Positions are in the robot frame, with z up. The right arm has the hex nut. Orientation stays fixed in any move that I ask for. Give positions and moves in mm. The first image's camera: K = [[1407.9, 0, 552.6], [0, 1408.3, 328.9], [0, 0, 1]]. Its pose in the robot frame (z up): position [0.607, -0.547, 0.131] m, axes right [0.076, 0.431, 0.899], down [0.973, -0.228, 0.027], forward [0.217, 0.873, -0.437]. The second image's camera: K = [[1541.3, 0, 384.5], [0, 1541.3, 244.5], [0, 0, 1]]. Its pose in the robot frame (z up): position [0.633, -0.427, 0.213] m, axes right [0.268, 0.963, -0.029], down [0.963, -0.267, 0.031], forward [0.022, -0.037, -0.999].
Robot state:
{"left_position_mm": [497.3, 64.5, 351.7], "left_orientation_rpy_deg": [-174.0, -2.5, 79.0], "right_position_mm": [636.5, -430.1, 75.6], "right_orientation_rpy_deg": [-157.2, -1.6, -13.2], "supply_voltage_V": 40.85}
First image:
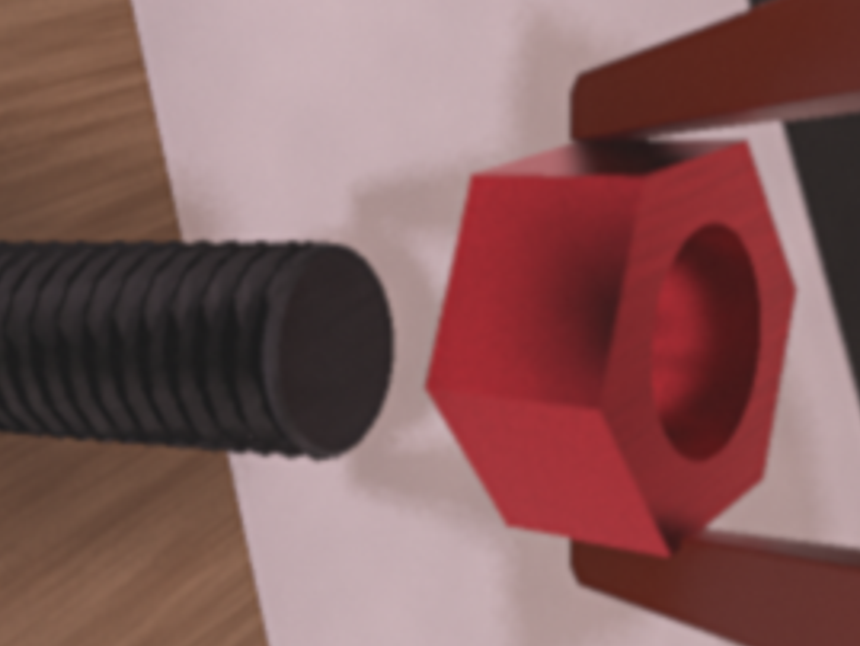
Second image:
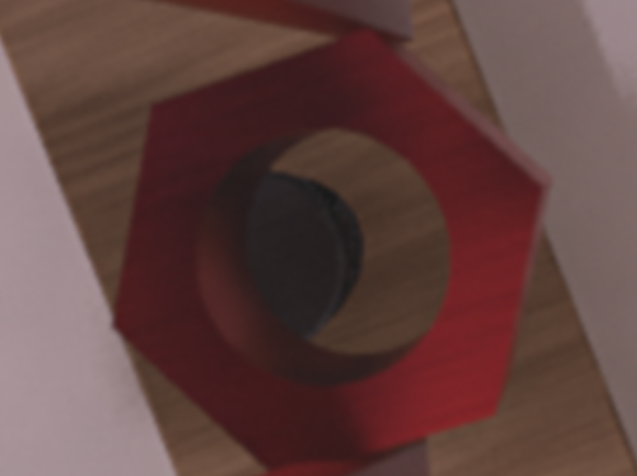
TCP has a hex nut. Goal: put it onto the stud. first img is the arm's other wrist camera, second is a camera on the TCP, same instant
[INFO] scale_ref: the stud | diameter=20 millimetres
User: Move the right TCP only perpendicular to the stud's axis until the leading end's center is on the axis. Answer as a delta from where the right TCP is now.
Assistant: [-0.3, -12.0, 0.0]
